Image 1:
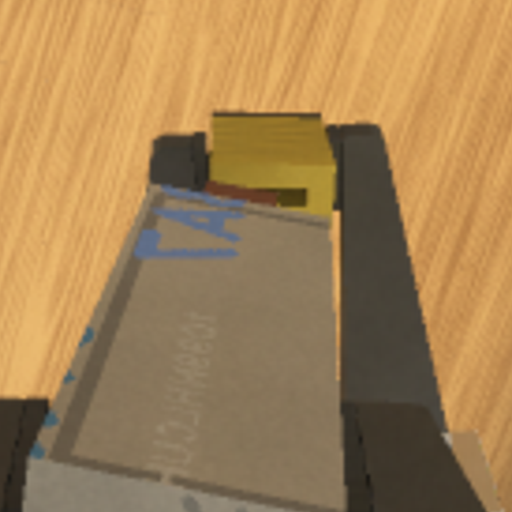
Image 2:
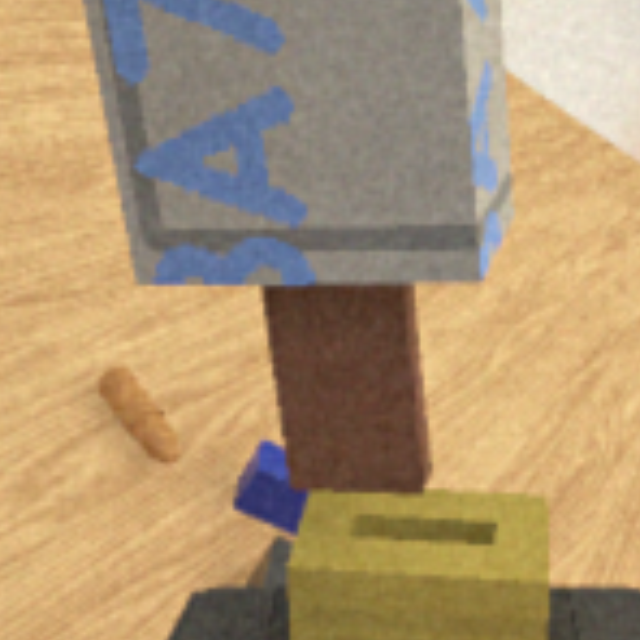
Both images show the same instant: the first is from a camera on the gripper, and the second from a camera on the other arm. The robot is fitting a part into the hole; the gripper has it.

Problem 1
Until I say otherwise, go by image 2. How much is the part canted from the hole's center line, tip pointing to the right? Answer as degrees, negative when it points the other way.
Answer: 6

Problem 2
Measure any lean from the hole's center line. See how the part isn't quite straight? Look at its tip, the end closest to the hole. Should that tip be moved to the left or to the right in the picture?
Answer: Left

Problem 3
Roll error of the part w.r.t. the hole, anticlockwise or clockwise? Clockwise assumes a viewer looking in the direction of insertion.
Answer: clockwise

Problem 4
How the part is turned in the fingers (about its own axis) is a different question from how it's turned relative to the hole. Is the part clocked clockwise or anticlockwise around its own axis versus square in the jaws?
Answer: clockwise

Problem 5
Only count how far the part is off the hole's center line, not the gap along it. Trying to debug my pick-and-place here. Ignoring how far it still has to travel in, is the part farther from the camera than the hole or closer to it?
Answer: Farther

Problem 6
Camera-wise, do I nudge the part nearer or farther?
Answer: nearer

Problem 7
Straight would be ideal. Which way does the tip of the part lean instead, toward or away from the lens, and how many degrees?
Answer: Toward the lens, 4°

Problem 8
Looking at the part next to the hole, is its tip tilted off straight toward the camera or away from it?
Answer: Its tip is tilted off toward the camera.

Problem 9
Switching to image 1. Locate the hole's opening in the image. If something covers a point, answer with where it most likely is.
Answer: [272, 197]

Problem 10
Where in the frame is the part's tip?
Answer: [241, 194]

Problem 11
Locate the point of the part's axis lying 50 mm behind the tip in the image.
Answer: [211, 357]

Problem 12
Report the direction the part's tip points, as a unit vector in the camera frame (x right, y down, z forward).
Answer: [0.11, -0.30, 0.95]

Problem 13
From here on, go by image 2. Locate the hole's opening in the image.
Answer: [423, 529]

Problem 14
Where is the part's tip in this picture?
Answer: [361, 483]

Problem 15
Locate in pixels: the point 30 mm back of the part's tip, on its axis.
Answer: [317, 125]

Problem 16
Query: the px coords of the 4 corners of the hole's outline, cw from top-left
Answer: [354, 513], [496, 521], [495, 545], [349, 537]

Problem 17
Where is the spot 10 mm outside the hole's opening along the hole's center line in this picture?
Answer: [424, 422]

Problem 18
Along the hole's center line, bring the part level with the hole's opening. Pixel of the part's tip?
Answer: [361, 513]

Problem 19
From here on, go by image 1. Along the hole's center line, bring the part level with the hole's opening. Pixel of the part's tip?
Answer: [240, 187]

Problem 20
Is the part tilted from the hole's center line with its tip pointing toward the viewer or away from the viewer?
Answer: away
